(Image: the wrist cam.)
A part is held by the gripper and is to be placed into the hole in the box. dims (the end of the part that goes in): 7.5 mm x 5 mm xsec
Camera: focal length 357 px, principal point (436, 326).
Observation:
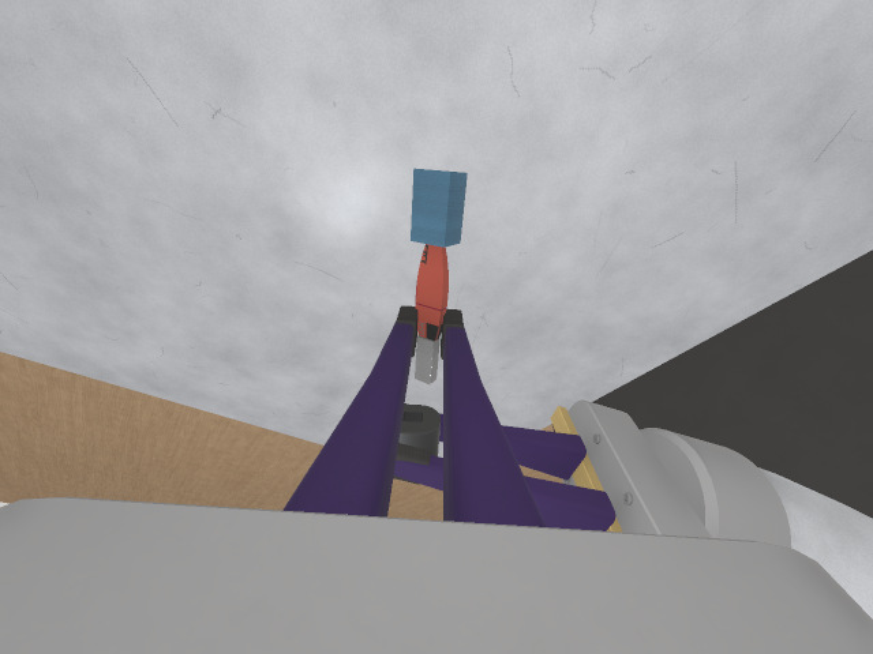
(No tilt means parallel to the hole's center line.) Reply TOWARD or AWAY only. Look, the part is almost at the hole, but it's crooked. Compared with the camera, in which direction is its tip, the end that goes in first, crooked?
TOWARD
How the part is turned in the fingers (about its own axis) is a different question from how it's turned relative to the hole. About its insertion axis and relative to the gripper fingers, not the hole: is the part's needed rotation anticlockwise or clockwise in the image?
anticlockwise
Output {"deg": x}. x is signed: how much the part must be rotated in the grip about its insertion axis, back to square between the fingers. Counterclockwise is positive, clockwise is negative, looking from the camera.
{"deg": 31}
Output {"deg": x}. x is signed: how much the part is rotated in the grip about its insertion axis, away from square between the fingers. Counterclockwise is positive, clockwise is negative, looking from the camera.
{"deg": -31}
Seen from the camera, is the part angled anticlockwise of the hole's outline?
No
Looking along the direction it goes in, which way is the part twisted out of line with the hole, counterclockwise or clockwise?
It's twisted 31° clockwise out of line.
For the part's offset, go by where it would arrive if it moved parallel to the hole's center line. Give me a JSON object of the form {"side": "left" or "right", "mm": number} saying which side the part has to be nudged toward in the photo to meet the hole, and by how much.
{"side": "left", "mm": 4.7}
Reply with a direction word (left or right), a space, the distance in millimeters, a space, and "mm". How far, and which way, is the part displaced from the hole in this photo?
right 4.7 mm
